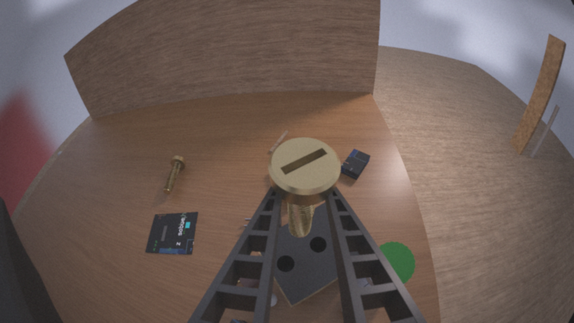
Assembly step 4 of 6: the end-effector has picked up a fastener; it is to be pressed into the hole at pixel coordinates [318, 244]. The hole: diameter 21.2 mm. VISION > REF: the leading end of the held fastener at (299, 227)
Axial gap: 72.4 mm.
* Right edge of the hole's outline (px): (326, 246)
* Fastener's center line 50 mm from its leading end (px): (301, 202)
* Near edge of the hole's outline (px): (316, 252)
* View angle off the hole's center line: 18°
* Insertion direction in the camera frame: [0.04, 0.65, 0.75]
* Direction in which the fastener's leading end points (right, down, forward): [0.04, 0.64, 0.77]
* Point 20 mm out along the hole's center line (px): (320, 239)
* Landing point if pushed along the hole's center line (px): (297, 249)
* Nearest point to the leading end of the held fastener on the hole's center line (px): (326, 221)
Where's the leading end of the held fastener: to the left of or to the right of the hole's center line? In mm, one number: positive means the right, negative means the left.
-23.2
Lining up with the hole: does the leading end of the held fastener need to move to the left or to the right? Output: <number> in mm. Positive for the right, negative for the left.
23.2
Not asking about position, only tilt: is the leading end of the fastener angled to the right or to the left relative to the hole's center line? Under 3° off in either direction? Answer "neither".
neither
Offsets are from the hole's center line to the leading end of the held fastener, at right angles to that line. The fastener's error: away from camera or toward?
Toward the camera.
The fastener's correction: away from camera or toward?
Away from the camera.
